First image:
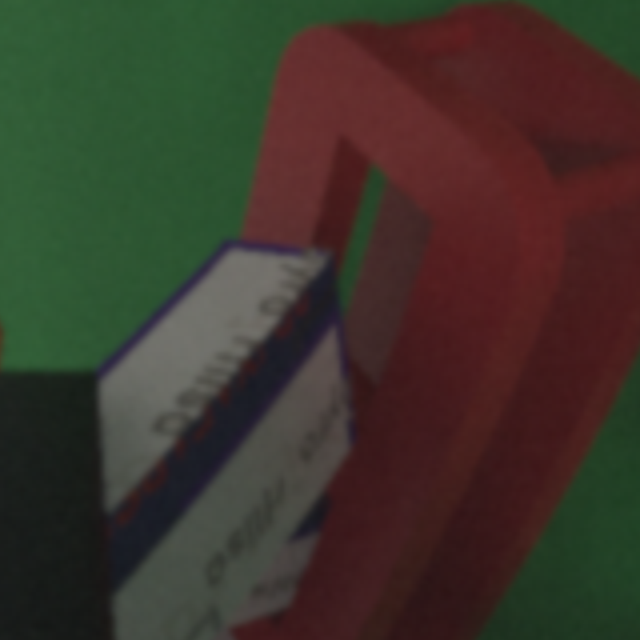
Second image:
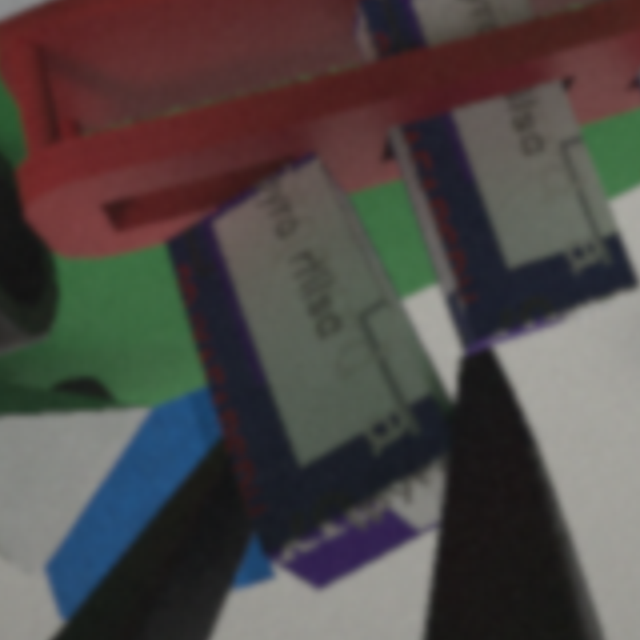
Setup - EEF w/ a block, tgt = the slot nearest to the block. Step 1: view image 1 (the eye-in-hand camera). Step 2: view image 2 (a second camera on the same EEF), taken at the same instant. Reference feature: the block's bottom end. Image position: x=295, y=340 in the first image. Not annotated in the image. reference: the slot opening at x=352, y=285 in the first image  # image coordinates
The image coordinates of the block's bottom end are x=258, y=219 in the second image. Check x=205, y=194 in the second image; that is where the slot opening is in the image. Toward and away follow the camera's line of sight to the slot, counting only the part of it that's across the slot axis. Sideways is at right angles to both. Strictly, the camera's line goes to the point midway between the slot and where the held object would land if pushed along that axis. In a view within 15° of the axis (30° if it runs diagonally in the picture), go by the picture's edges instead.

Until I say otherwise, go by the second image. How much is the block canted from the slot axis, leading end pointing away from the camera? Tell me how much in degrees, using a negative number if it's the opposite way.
+32

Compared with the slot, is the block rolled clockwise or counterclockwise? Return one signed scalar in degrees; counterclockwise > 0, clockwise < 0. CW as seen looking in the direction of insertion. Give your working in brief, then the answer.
Across its leading end, its midline runs from x=189, y=261 to x=329, y=176
Matched to the slot, that would run from x=178, y=243 to x=337, y=195
So it's rolled about 20° counterclockwise
So: +20
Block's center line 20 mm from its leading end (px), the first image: x=203, y=453
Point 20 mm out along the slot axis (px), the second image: x=242, y=325
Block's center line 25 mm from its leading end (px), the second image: x=307, y=343
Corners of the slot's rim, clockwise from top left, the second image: x=98, y=204, x=302, y=151, x=301, y=185, x=116, y=233
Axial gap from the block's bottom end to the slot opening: 5.6 mm
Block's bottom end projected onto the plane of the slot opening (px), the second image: x=248, y=184
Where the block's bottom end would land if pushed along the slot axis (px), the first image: x=337, y=328
